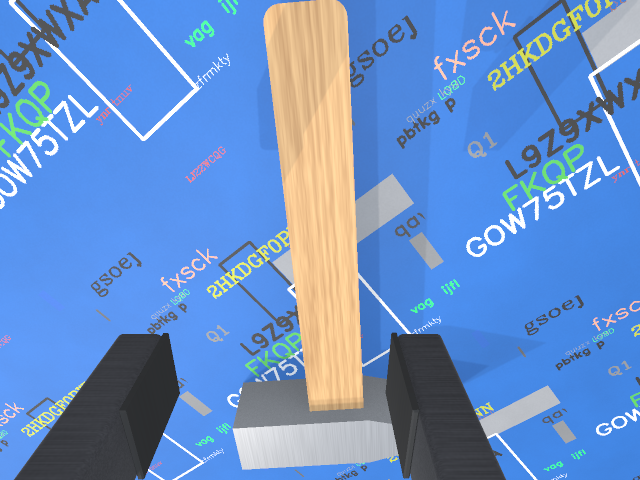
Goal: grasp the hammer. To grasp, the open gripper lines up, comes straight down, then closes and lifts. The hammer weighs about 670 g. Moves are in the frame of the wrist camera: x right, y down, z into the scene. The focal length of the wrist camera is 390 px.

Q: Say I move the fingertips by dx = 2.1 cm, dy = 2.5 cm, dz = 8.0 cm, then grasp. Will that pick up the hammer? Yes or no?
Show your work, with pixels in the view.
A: Open fingertips: (278, 362) and (402, 362)
Their height above the table: 1.2 cm
Way in: clear.
The fingers overlap it by 1.0 cm from their tips.
Width at the pads: 2.6 cm
Once gripped, the pads press on it head-on.
Weight: about 670 g
Center of mass: (329, 405), 2.7 cm horizontally from the middle of where it's gripped
The pads can hold that.
Answer: Yes

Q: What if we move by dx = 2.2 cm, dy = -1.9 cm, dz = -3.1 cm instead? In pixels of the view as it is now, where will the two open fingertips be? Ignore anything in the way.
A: (226, 321) and (521, 321)

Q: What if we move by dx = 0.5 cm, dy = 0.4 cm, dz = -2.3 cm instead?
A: (159, 415) and (427, 414)
